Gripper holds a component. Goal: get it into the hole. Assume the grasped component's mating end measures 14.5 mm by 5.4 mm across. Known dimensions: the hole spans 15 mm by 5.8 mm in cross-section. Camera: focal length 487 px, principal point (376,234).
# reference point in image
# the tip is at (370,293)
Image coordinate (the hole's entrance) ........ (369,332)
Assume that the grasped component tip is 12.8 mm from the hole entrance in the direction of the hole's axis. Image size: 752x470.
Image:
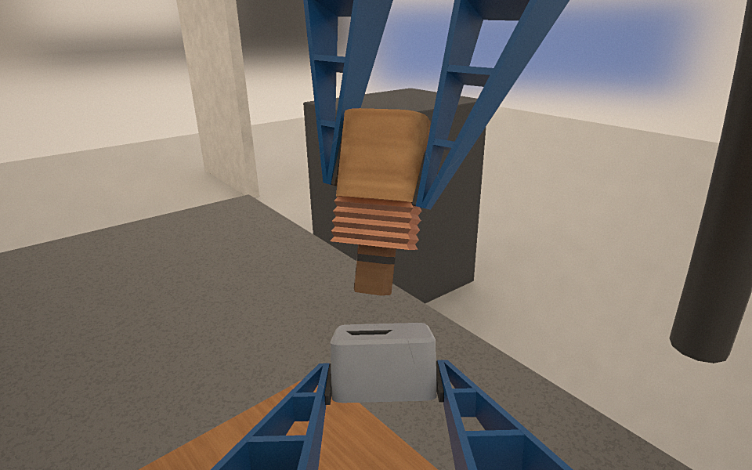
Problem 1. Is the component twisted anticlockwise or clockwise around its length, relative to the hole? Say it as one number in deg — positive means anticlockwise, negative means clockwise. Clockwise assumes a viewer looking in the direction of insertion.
-15
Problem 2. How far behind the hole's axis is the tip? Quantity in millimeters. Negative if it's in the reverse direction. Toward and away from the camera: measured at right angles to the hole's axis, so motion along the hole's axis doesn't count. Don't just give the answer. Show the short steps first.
Tip at (370,293), hole at (369,332)
Gap along the axis ≈ 12.8 mm
Pushed straight in, it lands at (371,328)
Its miss has a component of 4.0 px away from the viewer
Scale that way ≈ 0.59 px/mm
Offset = 4.0 / 0.59 = 6.8 mm
So: 6.8
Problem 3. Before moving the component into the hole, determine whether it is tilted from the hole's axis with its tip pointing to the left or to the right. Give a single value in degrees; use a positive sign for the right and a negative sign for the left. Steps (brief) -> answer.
Tip at (370,293)
50 mm back along its center line: (384,155)
If it were straight, that would be at (366,154)
The difference has a component of 17.9 px to the right
At about 2.77 px/mm, that's 17.9 / 2.77 = 6.5 mm
Its tail end leans asin(6.5 / 50) = 7° that way, so its tip points to the left
So: -7
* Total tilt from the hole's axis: 7°
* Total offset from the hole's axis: 6.9 mm
